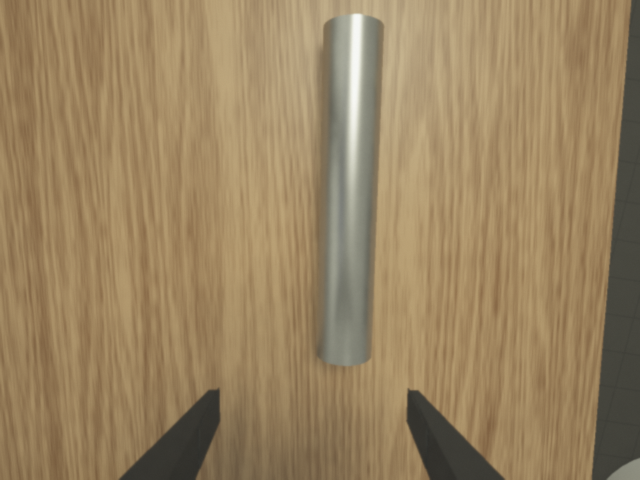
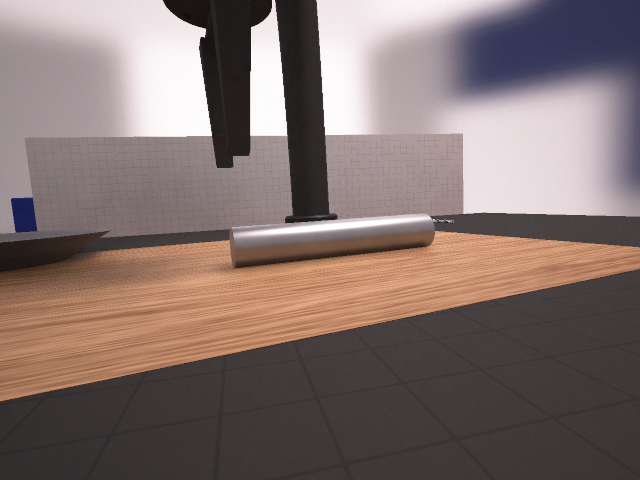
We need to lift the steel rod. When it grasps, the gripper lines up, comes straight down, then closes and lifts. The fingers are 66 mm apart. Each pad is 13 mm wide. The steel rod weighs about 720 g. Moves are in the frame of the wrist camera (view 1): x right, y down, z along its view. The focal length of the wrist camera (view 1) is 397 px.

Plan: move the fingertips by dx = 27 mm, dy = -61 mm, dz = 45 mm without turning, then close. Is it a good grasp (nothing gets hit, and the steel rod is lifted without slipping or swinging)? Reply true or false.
false

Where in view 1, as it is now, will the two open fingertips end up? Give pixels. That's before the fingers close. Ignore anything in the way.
(302, 233) and (443, 234)

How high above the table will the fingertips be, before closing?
20 mm

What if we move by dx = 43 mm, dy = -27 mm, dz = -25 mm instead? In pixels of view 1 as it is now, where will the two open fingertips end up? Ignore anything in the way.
(348, 347) and (574, 348)
